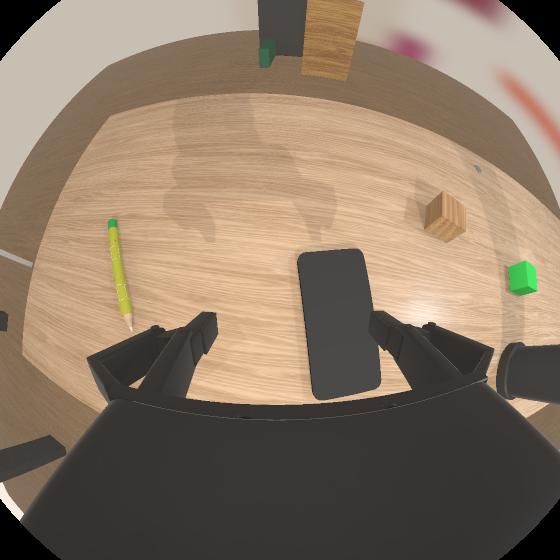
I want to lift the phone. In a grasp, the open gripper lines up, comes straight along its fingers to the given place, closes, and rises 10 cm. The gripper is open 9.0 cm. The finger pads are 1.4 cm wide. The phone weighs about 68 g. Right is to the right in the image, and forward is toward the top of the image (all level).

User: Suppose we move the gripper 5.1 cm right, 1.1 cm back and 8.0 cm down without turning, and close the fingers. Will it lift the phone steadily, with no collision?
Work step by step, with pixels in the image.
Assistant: Open fingertips: (294, 338) and (383, 333)
Their height above the table: 0.5 cm
Way in: clear.
The fingers overlap it by 0.7 cm from their tips.
Width at the pads: 7.0 cm
Once gripped, the pads press on it about 5° from head-on.
Weight: about 68 g
Center of mass: (340, 322)
The pads can hold that.
Answer: Yes.

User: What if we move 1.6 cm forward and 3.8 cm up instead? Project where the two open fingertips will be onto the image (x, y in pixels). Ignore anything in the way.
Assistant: (196, 282) and (398, 282)

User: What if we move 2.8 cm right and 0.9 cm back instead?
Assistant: (265, 339) and (407, 332)

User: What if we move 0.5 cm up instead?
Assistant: (214, 322) and (372, 321)

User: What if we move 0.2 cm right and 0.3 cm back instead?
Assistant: (221, 328) and (372, 326)

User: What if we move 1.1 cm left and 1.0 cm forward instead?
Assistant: (200, 305) and (351, 305)

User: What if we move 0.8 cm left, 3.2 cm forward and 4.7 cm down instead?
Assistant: (224, 285) and (334, 285)

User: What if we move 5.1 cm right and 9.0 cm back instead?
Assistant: (303, 462) and (426, 438)

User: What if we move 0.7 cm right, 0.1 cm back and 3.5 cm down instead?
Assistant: (239, 326) and (359, 324)
